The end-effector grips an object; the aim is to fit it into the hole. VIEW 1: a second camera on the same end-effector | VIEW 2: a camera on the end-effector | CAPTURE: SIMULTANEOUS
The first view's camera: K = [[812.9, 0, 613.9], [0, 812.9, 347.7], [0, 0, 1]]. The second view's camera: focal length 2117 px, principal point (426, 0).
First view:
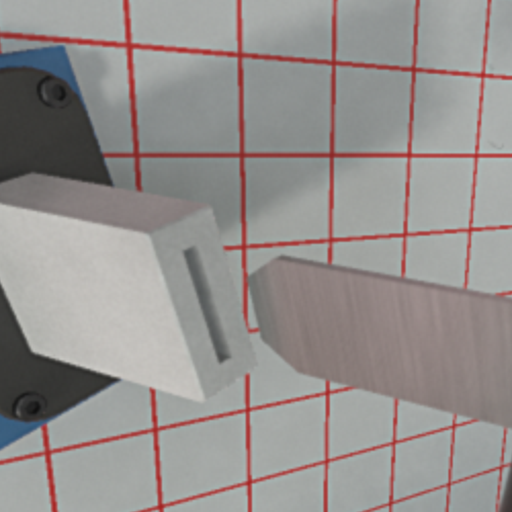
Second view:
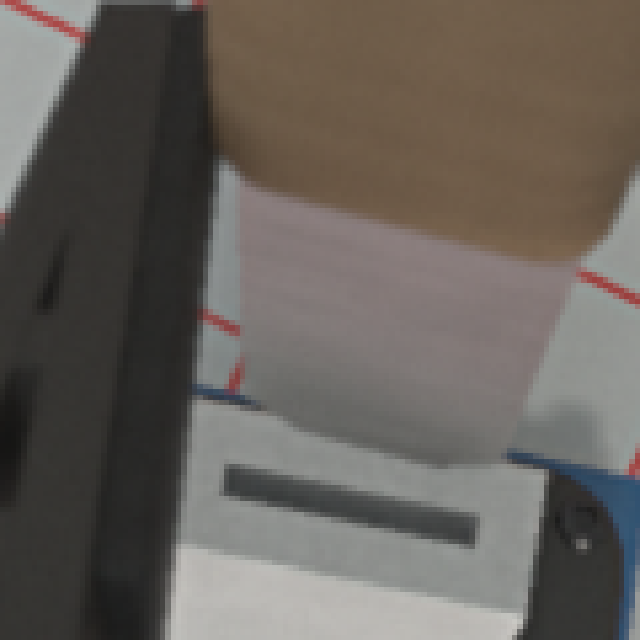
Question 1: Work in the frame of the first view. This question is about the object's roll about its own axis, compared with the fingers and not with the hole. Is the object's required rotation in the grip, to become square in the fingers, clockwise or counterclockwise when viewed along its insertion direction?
Counterclockwise
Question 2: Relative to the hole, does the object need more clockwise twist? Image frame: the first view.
No.
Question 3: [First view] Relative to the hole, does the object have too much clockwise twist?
Yes.
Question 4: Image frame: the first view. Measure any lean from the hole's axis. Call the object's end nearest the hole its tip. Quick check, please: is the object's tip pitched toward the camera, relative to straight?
No
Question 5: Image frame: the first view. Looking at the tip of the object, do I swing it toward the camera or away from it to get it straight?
Toward
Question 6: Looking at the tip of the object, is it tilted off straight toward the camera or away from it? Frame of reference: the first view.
Away
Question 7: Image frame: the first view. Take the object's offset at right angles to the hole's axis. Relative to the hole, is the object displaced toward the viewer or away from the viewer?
Away from the viewer
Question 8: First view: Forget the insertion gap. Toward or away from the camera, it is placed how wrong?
Too far away from the camera
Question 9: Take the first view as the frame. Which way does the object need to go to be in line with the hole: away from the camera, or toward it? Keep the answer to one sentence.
It needs to go toward the camera.
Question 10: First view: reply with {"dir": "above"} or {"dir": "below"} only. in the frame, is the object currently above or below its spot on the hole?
{"dir": "above"}
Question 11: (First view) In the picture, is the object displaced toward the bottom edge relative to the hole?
No
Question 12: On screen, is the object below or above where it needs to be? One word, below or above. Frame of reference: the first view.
above
